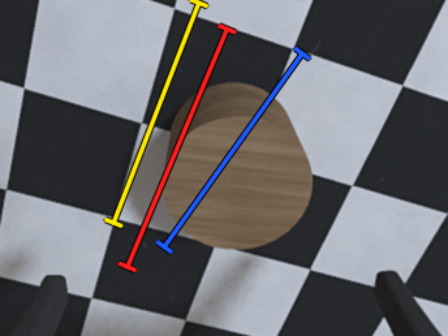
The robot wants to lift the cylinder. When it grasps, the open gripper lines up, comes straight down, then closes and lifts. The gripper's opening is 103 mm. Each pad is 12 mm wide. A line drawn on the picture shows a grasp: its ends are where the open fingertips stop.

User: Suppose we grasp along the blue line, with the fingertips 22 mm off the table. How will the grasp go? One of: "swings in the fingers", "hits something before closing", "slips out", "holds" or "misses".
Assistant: holds
